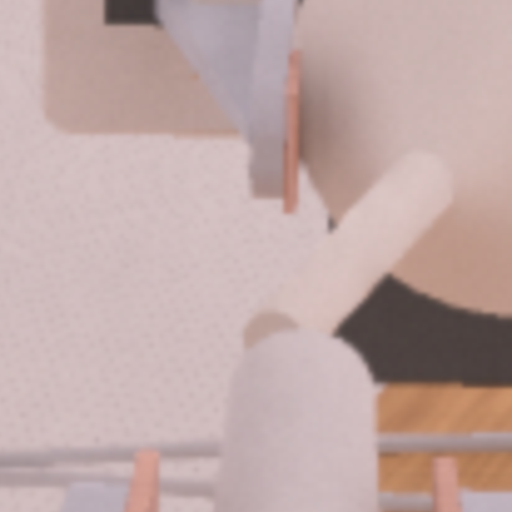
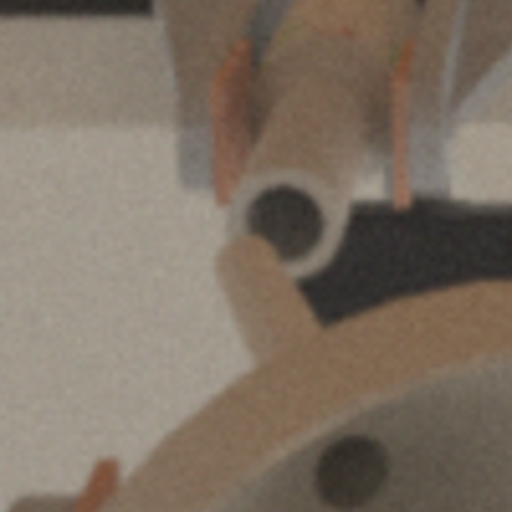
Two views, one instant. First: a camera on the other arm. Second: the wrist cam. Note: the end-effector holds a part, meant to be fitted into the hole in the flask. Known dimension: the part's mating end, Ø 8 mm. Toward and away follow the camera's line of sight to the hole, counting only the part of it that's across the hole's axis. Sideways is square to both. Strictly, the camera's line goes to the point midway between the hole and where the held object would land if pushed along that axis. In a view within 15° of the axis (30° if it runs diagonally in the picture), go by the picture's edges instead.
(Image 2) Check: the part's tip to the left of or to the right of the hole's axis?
left
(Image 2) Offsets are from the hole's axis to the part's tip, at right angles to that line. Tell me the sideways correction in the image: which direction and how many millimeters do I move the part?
Right, 2.3 mm
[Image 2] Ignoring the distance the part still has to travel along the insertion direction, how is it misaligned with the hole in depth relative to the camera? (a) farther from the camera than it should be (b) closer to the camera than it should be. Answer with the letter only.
a
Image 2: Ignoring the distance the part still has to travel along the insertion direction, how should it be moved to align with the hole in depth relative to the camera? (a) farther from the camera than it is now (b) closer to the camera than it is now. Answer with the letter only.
b
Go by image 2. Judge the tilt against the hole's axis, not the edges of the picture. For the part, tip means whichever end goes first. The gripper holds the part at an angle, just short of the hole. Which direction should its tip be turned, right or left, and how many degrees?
Right, 18 degrees
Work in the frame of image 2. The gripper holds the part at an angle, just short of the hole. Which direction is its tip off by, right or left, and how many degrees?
Left, 18 degrees
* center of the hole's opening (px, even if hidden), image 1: (301, 397)
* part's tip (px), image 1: (274, 342)
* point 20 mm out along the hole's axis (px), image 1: (305, 310)
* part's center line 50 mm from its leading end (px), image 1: (424, 181)
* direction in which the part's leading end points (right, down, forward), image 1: [-0.33, 0.20, -0.92]
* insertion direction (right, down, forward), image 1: [-0.01, 0.20, -0.98]
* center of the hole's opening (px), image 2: (283, 224)
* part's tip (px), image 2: (244, 264)
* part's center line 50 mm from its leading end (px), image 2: (356, 480)
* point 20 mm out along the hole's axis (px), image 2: (258, 292)
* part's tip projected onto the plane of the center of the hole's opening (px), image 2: (259, 228)
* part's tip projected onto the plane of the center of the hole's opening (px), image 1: (270, 391)
